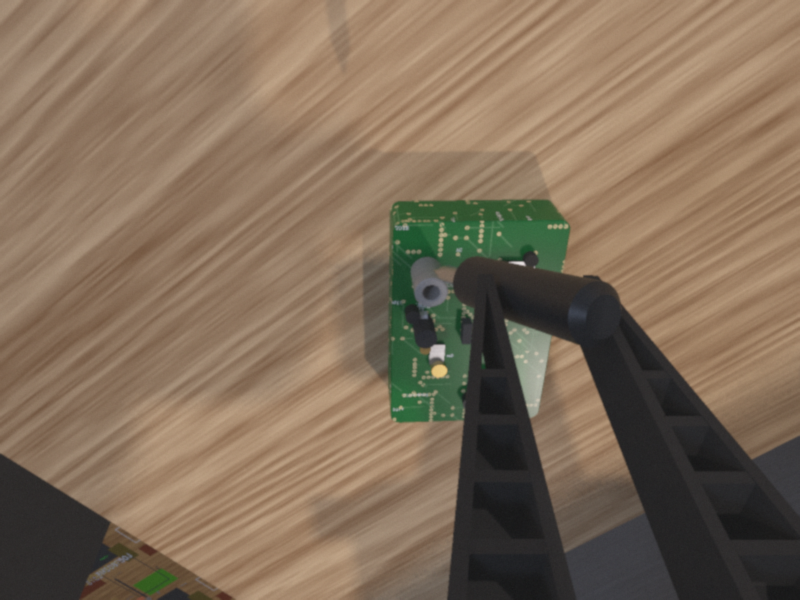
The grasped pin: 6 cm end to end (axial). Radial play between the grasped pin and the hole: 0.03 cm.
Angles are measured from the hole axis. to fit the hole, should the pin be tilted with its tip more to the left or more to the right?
right

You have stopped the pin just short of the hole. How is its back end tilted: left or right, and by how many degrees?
Right, 25°

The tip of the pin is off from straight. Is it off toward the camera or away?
away

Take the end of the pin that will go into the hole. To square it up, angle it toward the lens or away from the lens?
Toward the lens

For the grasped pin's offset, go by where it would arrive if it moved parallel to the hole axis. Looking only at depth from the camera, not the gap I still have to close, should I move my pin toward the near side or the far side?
Toward the far side.
